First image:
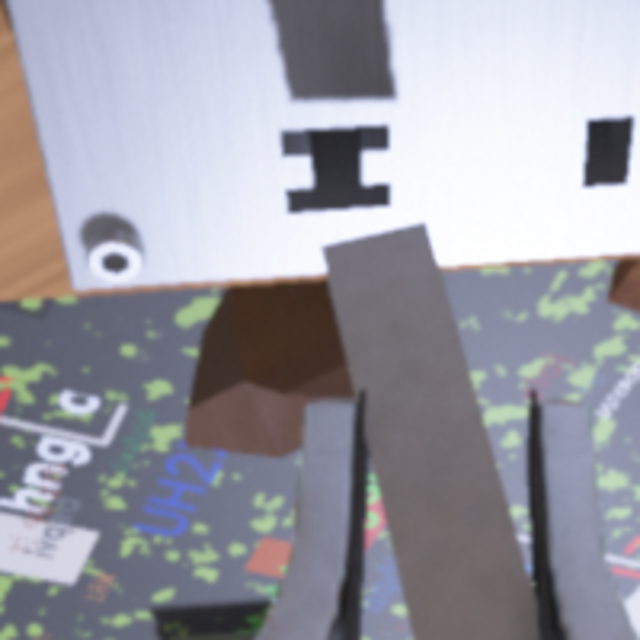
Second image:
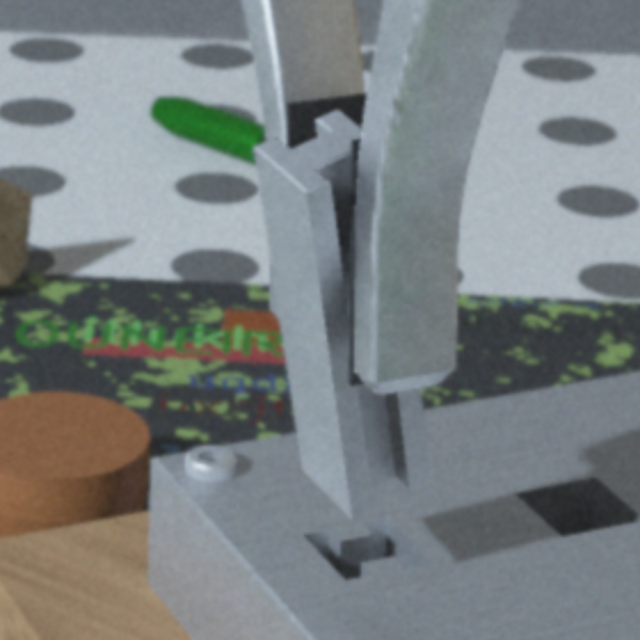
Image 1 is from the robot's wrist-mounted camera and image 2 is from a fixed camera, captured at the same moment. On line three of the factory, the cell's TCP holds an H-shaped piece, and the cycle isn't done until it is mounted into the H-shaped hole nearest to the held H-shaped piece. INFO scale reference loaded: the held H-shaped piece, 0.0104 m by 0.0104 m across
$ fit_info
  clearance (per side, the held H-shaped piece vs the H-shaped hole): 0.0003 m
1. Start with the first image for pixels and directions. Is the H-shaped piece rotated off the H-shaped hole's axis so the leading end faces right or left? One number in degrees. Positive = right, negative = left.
-7.8
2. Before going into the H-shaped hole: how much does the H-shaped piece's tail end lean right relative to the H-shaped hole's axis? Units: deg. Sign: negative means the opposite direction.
7.8
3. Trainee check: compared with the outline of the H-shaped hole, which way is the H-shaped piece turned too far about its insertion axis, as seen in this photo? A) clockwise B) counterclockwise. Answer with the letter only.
B
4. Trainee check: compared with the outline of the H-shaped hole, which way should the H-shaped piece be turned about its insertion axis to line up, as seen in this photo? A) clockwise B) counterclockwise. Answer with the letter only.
A
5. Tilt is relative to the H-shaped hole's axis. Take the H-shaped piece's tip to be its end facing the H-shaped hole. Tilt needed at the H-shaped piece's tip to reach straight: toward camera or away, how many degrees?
Away, 14.4°
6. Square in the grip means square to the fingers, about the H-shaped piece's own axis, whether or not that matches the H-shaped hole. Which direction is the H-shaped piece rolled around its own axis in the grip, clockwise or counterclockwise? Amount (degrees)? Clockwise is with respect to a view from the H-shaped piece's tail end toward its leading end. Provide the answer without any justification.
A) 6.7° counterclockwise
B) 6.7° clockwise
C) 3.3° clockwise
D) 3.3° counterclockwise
D
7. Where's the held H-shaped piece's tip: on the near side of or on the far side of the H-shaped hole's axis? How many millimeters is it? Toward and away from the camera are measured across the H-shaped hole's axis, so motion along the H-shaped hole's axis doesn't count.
far side, 3 mm
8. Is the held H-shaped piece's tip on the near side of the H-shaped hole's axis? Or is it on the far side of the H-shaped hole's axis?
far side
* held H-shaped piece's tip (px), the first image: [378, 260]
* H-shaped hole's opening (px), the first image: [337, 170]
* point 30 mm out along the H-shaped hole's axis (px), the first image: [353, 381]
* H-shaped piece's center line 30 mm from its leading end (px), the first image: [450, 537]
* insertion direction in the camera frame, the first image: [-0.10, -0.66, 0.74]
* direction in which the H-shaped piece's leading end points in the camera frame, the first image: [-0.24, -0.81, 0.54]
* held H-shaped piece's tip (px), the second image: [366, 476]
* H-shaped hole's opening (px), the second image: [367, 548]
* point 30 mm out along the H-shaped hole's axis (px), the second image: [382, 312]
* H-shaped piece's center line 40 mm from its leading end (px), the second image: [328, 189]
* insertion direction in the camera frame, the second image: [-0.04, 0.91, 0.40]
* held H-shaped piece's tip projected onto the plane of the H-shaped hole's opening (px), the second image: [360, 566]
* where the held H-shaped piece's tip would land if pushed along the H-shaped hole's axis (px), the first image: [370, 186]
